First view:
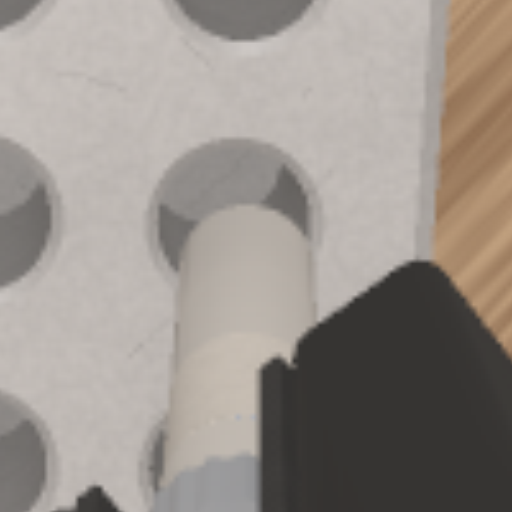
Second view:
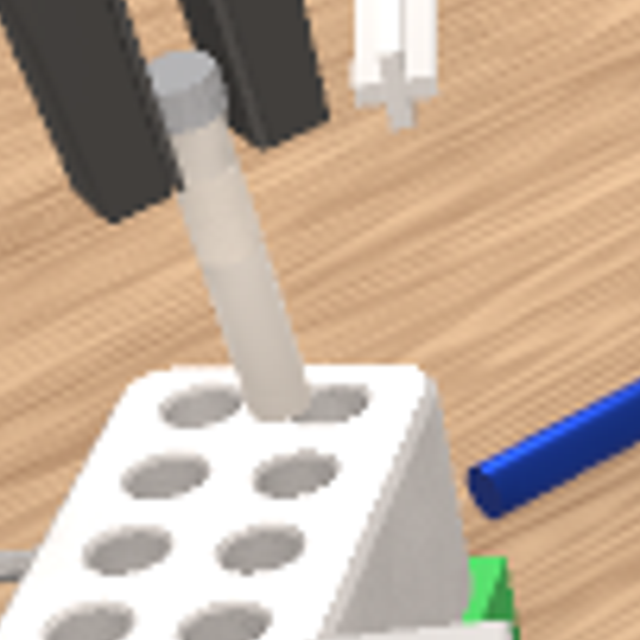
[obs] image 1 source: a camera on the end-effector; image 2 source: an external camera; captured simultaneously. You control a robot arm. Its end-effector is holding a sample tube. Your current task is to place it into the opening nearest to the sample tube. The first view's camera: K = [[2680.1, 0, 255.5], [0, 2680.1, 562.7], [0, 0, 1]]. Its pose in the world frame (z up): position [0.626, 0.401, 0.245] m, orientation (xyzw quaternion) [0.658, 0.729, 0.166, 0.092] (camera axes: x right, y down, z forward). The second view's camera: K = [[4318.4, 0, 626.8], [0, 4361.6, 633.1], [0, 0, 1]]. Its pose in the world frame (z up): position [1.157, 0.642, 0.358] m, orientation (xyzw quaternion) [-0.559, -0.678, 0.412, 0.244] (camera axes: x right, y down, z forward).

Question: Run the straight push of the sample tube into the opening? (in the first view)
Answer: No. Tilt the sample tube's back end 4.9° to the right and 3.9° toward the top of the picture, pivoting on its tip. Then slide it straight in.
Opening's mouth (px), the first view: [235, 226]
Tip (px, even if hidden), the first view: [246, 264]
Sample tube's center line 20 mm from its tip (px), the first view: [246, 367]
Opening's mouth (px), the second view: [295, 473]
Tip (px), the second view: [281, 406]
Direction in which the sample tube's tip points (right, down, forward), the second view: [0.22, 0.79, 0.58]
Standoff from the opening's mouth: 11.0 mm
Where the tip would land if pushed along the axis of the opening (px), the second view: [294, 473]
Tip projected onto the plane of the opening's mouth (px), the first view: [234, 226]
